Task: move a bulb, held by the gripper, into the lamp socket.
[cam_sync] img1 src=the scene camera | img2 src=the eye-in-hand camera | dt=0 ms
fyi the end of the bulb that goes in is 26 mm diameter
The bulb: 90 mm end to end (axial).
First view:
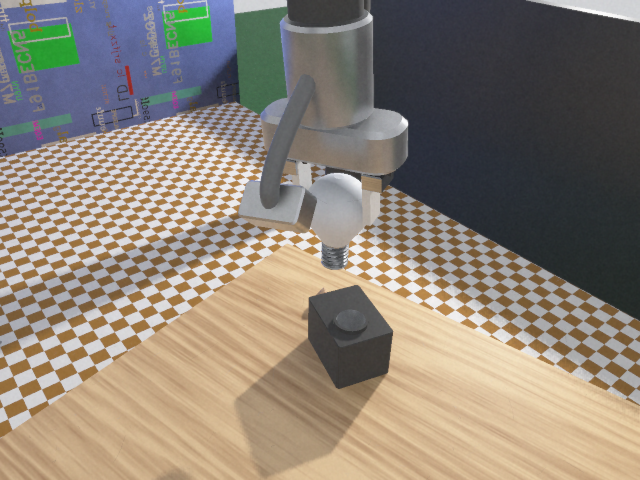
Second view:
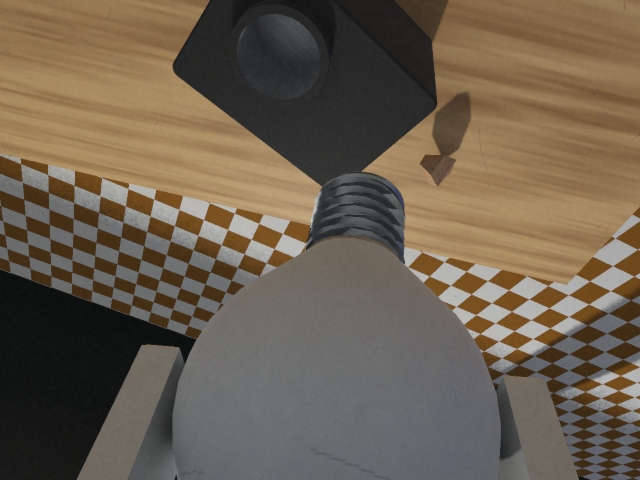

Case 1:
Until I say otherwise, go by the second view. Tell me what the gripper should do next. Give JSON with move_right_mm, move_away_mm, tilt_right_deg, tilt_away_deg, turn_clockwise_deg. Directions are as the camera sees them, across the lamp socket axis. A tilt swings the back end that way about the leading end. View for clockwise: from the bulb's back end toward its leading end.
{"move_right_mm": -35.9, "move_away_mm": -15.9, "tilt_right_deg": -1, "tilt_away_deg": -2, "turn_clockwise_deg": 0}
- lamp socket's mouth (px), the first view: (351, 319)
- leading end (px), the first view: (334, 262)
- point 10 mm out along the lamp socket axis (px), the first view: (351, 311)
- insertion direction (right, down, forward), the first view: [-0.02, 0.83, 0.56]
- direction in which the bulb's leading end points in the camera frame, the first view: [-0.03, 0.84, 0.53]
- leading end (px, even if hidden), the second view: (360, 205)
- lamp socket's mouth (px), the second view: (278, 59)
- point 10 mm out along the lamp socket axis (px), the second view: (271, 73)
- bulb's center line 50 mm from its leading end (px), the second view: (340, 363)
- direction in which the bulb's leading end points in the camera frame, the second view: [0.15, -0.72, 0.68]
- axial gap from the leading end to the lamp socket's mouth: 0.0382 m
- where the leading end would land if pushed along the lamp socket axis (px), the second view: (369, 135)
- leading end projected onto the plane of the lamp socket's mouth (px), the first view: (333, 294)

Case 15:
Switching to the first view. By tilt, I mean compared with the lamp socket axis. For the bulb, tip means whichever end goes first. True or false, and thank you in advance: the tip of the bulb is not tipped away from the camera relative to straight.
True
